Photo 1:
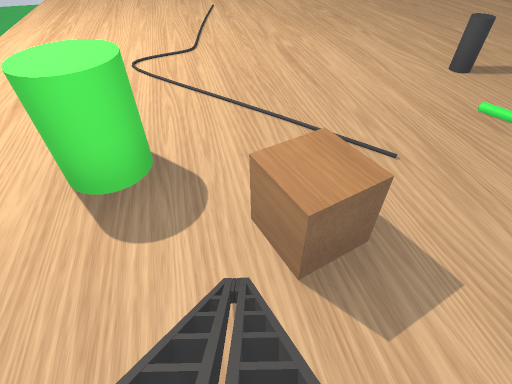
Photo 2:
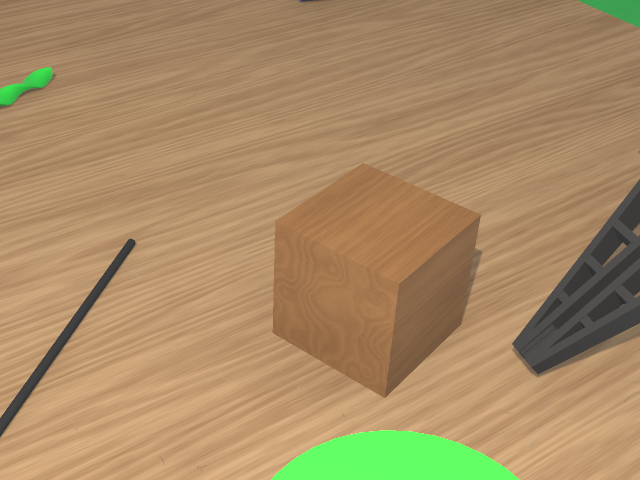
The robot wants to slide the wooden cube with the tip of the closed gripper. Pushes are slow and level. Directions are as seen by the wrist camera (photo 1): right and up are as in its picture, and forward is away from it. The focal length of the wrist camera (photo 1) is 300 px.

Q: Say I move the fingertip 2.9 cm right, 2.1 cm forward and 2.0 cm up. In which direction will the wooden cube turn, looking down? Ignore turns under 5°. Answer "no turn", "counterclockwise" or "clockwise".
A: no turn
